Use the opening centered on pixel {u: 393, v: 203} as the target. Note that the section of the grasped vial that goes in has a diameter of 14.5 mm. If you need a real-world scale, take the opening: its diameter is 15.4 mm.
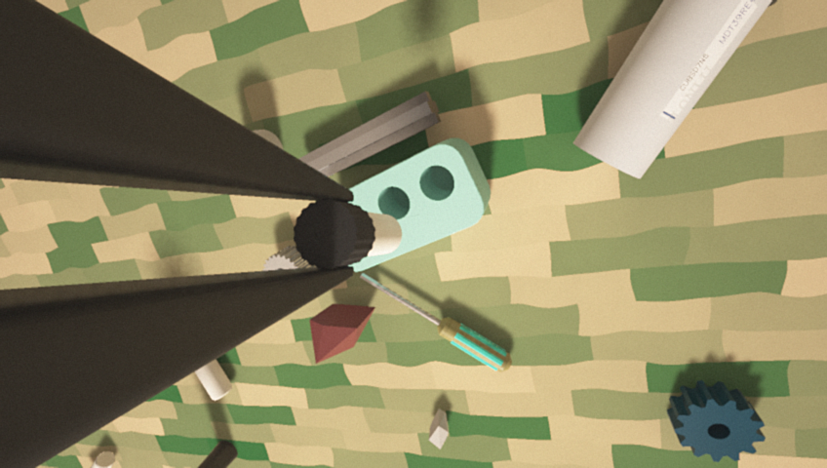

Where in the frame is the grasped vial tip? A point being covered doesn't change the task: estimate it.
(384, 234)
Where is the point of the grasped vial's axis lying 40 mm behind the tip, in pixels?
(337, 234)
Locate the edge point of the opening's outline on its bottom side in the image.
(394, 219)
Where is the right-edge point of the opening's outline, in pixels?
(410, 204)
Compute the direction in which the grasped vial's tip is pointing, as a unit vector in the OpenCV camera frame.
[0.25, 0.00, 0.97]
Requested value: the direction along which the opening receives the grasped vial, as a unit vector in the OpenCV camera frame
[0.29, -0.31, 0.91]
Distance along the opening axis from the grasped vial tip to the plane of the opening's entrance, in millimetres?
32.6 mm
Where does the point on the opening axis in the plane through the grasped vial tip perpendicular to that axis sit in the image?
(365, 224)
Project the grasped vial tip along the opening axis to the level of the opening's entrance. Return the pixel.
(409, 211)
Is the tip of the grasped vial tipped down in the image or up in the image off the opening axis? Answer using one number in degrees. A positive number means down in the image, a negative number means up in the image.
18
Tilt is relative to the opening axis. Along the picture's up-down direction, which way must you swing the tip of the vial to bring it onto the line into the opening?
Upward
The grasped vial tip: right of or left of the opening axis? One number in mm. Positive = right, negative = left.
7.5
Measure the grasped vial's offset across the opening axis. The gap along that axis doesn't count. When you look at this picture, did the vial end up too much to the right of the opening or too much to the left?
right
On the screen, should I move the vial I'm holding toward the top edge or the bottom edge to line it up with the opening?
top
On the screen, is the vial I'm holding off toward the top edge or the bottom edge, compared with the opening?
bottom
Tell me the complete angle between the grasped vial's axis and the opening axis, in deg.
18°
